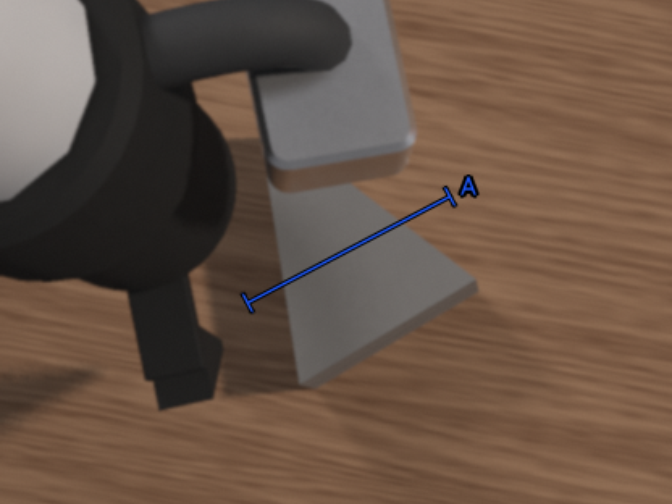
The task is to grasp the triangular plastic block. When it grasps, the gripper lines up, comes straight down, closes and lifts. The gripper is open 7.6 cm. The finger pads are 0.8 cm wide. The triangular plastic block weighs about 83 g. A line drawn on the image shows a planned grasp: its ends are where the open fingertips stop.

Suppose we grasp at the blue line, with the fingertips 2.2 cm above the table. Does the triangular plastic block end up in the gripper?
Yes.
